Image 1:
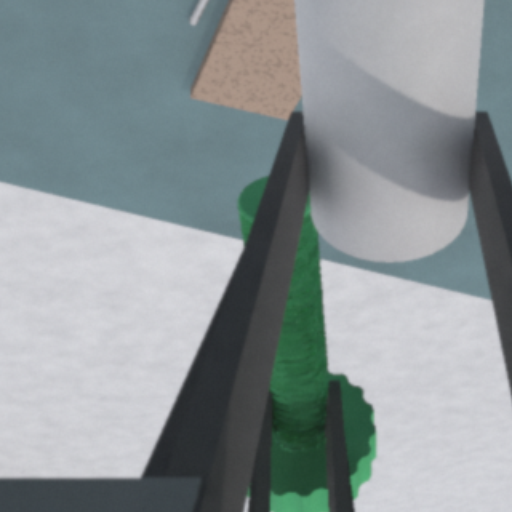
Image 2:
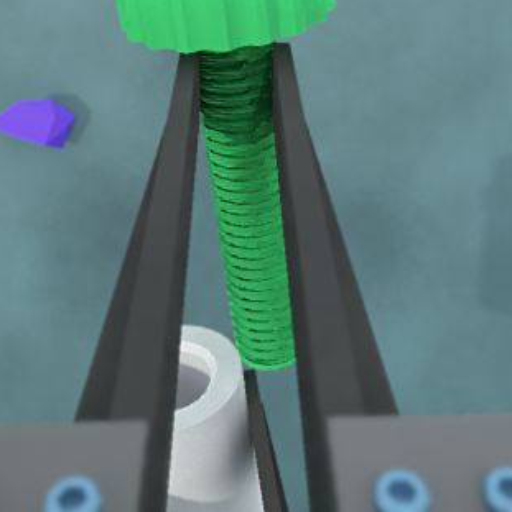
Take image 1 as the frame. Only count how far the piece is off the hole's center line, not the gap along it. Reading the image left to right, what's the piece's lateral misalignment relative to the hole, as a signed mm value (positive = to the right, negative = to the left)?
-22 mm

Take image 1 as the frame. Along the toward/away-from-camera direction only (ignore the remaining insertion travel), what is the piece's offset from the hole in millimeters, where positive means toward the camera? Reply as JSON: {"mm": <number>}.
{"mm": -5}

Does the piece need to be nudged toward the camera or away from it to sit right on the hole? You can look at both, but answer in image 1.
Toward it
